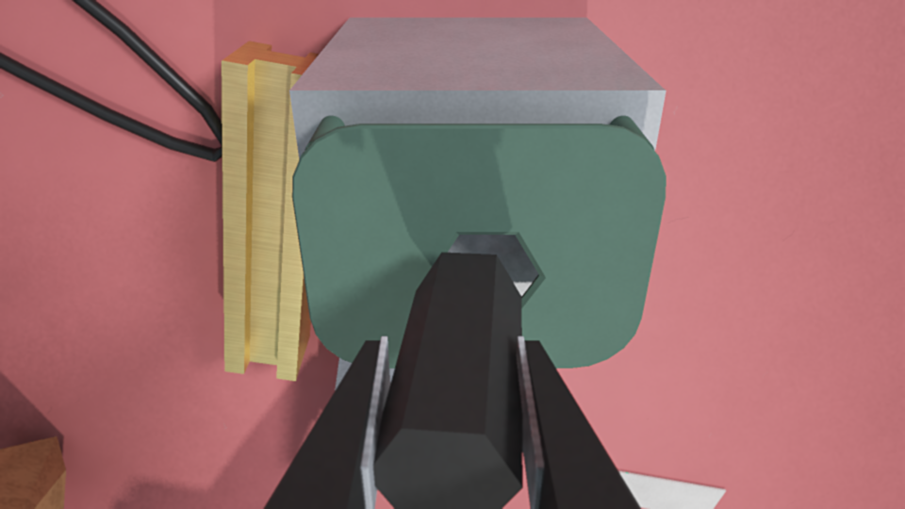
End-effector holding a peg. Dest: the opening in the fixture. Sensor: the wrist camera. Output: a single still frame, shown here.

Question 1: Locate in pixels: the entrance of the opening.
[485, 277]

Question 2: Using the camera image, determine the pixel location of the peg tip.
[468, 293]

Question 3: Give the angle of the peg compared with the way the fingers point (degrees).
6 degrees

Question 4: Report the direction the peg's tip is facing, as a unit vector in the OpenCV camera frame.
[0.10, -0.49, 0.87]

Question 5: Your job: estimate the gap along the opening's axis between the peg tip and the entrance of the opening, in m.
0.0083 m

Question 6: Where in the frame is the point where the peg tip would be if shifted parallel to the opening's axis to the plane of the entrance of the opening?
[467, 268]

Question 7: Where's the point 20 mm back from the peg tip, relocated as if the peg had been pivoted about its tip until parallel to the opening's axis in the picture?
[471, 369]

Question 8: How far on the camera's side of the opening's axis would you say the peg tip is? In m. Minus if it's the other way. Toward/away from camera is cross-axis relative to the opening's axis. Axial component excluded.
0.0023

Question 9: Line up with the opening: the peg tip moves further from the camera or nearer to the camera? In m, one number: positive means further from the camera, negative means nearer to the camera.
0.0023

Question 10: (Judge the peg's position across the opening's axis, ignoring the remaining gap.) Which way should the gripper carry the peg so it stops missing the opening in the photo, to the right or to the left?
It should carry it to the right.

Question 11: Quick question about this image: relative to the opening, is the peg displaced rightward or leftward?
It's displaced leftward.

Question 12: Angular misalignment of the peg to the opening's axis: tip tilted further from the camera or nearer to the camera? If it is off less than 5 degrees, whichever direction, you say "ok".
ok

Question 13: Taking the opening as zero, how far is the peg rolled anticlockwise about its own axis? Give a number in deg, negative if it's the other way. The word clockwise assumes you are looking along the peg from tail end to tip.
0

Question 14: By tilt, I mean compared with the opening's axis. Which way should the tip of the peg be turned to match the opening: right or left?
Left

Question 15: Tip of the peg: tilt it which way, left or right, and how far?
5° to the left

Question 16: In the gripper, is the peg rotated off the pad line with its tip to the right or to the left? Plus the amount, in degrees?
right, 5 degrees
